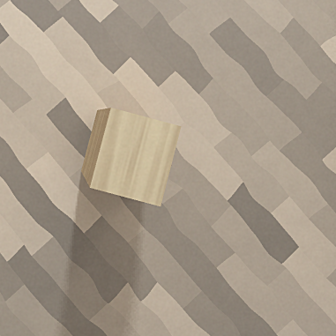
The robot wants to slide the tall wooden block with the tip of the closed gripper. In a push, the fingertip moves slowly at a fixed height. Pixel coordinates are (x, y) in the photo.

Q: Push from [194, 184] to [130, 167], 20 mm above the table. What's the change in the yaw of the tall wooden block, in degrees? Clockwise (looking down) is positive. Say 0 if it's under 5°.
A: 15
